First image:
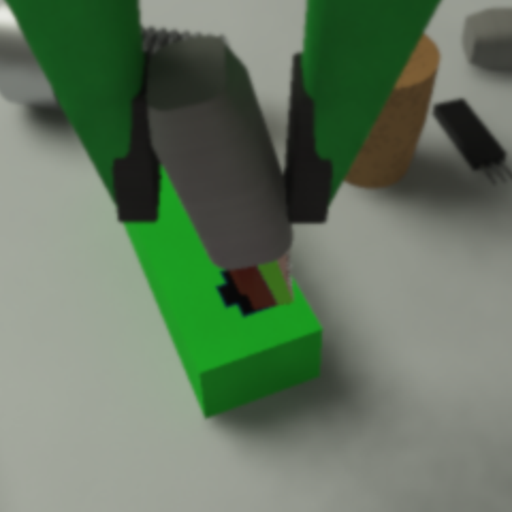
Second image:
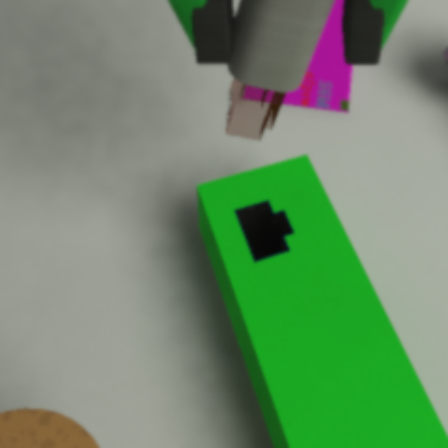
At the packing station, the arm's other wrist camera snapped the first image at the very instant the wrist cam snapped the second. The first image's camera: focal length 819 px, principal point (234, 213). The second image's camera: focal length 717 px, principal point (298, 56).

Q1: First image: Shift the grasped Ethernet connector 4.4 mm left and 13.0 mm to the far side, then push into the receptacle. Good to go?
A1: Not yet. Swing the grasped Ethernet connector's upper end 13.2° right and 4.5° to the far side, pivoting on its tip. Turn it 21.2° counterclockwise, as seen from its upper end. Then make that move, and guide it straight in.
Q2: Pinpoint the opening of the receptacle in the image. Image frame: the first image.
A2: (248, 288)
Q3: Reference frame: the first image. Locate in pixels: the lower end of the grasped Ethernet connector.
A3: (272, 277)
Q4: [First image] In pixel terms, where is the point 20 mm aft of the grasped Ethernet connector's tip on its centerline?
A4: (241, 204)
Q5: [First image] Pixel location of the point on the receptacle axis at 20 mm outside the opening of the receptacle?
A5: (245, 218)
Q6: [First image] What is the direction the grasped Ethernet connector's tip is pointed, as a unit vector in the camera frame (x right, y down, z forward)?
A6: [0.27, 0.61, 0.75]
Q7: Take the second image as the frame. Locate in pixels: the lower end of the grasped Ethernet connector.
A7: (243, 116)
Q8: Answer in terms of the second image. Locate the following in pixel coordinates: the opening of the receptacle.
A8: (261, 230)
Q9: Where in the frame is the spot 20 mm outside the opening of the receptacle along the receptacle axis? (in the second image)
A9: (264, 168)
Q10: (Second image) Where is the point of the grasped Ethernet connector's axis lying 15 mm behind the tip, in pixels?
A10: (264, 59)
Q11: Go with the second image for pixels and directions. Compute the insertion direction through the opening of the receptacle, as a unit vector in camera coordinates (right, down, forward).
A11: [-0.06, 0.71, 0.70]
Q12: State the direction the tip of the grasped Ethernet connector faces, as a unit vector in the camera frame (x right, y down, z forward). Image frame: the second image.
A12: [-0.29, 0.74, 0.61]
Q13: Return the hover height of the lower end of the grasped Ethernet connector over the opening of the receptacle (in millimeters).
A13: 18.9 mm
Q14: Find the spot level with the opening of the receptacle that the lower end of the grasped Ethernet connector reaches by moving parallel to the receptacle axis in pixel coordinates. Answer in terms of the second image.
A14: (243, 175)
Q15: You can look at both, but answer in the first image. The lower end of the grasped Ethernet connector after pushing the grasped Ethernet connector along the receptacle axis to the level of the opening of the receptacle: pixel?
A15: (273, 342)
